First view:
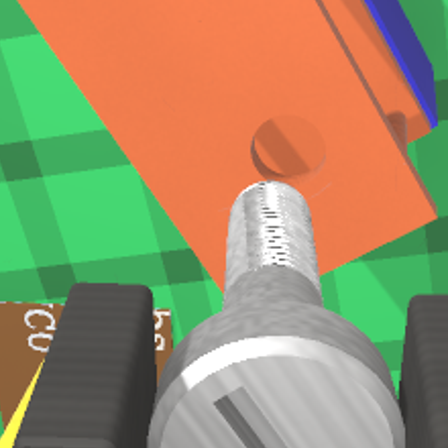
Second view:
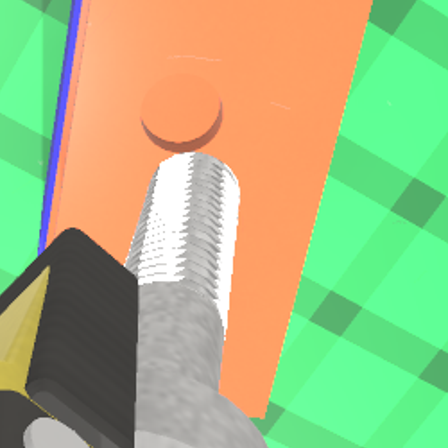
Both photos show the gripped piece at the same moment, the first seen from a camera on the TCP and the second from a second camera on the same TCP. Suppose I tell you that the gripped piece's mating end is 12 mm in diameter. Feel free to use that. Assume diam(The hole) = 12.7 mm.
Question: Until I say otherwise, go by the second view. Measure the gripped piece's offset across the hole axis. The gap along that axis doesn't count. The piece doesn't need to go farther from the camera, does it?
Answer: No, it doesn't.

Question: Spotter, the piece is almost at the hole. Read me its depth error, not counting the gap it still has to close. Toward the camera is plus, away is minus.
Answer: -0.8 mm

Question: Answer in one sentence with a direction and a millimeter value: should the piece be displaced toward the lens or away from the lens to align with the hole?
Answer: It should be displaced 0.8 mm toward the lens.

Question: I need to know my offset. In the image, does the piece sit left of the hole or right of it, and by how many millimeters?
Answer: Left of it, 0.9 mm

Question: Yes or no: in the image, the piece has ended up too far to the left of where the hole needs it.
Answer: Yes

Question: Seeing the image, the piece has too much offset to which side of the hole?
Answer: The left

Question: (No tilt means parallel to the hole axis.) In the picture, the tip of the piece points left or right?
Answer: right

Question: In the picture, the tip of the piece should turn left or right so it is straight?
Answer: left
